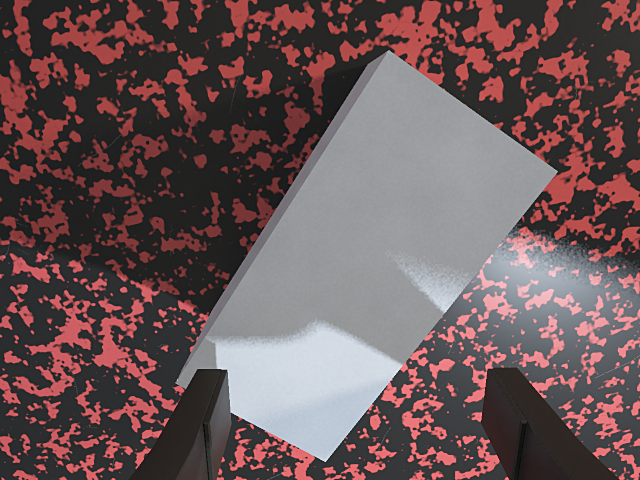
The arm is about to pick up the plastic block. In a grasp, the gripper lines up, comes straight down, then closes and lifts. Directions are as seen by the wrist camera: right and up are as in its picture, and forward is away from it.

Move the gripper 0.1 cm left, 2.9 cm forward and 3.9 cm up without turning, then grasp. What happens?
A finger hits the plastic block on the way in.

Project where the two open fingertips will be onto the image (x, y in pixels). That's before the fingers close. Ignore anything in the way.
[242, 251] and [448, 250]

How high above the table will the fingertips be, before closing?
1.7 cm

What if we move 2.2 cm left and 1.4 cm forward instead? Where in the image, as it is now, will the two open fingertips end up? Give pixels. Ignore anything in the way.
[165, 381] and [393, 380]

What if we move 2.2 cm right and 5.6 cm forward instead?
[314, 348] and [489, 347]

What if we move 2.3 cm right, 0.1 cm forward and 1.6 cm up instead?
[312, 338] and [565, 337]

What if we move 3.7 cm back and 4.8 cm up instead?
[192, 213] and [551, 212]

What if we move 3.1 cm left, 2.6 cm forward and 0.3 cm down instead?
[151, 377] and [361, 376]

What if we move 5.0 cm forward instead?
[255, 352] and [437, 351]
